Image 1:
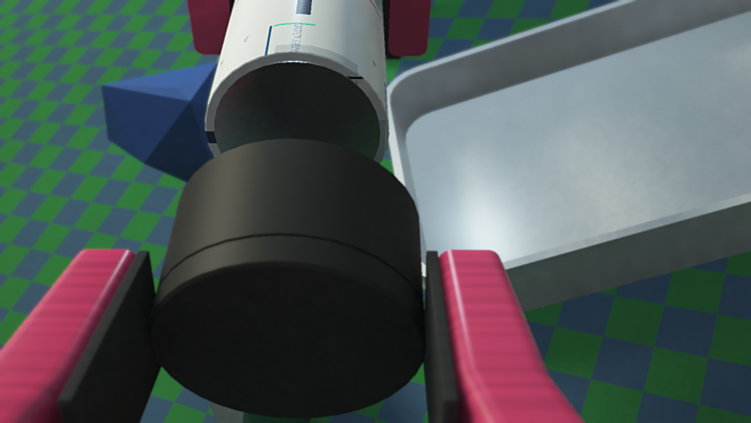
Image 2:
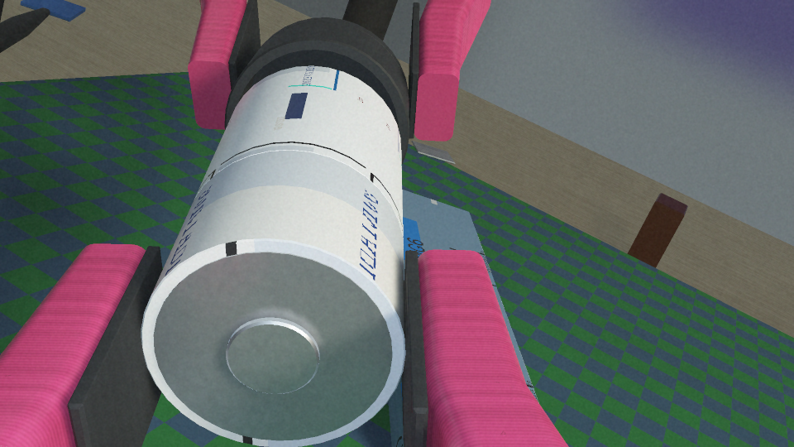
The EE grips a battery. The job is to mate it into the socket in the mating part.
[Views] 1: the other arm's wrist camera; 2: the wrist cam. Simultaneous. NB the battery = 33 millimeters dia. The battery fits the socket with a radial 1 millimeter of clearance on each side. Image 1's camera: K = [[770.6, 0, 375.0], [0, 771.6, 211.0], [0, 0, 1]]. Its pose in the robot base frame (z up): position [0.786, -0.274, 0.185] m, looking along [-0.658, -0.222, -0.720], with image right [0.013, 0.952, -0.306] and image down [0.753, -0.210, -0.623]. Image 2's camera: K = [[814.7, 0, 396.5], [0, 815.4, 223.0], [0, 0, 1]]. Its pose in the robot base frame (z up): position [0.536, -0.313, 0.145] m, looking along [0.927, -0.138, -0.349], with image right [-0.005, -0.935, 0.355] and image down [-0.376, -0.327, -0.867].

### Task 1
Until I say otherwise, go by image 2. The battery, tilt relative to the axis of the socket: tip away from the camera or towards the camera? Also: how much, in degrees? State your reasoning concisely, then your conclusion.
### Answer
If it were straight, the battery would be seen about 20° from end-on
It's seen about 25° from end-on
Its rear end leans 25 - 20 = 5° away from the camera, so its tip points towards the camera
Answer: Towards, 5 degrees
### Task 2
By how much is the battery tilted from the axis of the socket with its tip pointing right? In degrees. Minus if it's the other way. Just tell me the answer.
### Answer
-3
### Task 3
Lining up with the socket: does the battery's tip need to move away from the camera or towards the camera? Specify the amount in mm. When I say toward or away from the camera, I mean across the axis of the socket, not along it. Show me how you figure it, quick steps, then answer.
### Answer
Image 2: tip at (314, 148), socket at (316, 131)
Image 1: tip at (297, 134), socket at (299, 227)
Let g be the gap along the axis, d the offset away from image 2's camera, and s the offset to the right in image 2
s ≈ 0.6 mm
In image 2 it looks 3.3 mm out along the axis: 0.32 g + 0.95 d = 3.3
In image 1 it looks 16.6 mm out along the axis: 0.74 g - 0.61 d - 0.27 s = 16.6
Solving: g = 20.0 mm, d = -3.3 mm
Answer: Away, 3.3 mm
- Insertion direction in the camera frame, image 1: [0.00, 0.73, -0.69]
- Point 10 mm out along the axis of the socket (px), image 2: (312, 146)
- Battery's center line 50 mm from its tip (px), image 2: (283, 302)
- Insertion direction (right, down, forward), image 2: [0.01, -0.41, 0.91]
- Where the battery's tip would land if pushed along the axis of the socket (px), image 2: (324, 118)
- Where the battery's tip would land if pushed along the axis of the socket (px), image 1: (289, 215)
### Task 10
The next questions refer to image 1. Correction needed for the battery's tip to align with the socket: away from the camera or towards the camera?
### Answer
Away
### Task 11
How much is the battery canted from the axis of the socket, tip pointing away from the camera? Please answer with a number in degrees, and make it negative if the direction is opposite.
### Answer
-6
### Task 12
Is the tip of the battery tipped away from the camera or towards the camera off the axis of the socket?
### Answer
Towards
